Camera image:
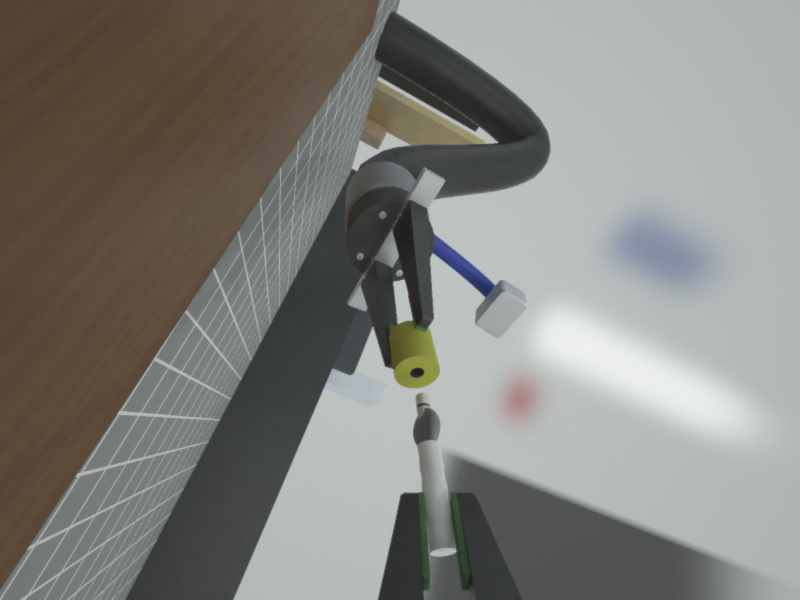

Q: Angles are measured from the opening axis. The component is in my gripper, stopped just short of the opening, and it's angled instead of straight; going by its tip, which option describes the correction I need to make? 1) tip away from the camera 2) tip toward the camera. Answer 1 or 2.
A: 1

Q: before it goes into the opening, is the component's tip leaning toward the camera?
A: yes

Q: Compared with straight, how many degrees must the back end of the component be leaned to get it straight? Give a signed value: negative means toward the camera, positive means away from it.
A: -5°

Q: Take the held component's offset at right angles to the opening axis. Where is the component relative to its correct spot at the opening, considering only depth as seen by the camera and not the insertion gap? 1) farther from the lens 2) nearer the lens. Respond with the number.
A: 1

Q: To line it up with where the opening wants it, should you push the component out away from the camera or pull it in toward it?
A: Pull in

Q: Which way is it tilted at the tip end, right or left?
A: right

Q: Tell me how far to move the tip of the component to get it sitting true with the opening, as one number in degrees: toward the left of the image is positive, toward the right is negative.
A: 2°

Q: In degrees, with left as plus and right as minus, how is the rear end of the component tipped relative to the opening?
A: +2°
